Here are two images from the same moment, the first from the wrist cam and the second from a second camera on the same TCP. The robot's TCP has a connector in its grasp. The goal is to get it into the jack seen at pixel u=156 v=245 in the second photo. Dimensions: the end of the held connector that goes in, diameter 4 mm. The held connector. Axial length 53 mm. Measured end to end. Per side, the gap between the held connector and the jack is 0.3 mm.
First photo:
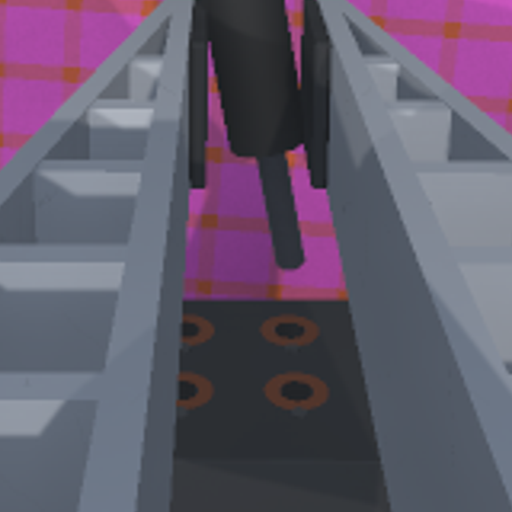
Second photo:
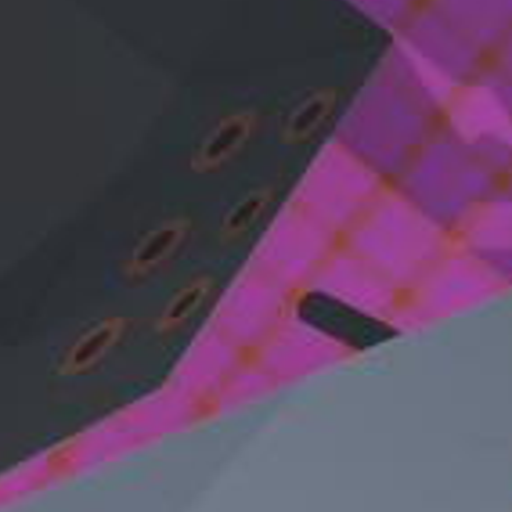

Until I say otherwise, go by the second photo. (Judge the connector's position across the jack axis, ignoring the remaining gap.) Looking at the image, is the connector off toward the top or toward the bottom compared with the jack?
It's off toward the top of the image.
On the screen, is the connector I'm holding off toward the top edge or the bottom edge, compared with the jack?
top
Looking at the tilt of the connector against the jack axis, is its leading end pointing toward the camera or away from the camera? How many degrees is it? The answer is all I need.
6° away
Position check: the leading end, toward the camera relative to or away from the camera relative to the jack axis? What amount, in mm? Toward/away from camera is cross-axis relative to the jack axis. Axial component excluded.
6 mm away
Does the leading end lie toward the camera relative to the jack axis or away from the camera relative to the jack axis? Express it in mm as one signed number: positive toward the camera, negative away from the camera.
-6
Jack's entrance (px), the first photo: (296, 391)
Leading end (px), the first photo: (291, 265)
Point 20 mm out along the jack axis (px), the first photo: (300, 252)
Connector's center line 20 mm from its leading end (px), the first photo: (266, 127)
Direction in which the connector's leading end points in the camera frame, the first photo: [0.18, 0.95, 0.25]
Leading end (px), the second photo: (305, 302)
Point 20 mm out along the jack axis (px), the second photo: (304, 358)
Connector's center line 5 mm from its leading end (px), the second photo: (343, 322)
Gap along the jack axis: 14 mm
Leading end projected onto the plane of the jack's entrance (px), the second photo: (203, 225)
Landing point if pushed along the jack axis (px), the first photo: (289, 360)
